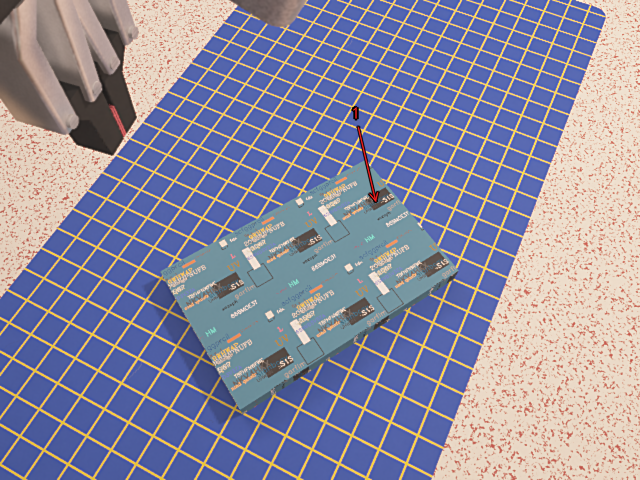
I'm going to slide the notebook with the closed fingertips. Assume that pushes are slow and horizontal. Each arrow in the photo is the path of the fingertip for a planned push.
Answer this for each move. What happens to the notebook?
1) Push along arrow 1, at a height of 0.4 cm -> It slides, and turns clockwise by about 15° (seen from above).
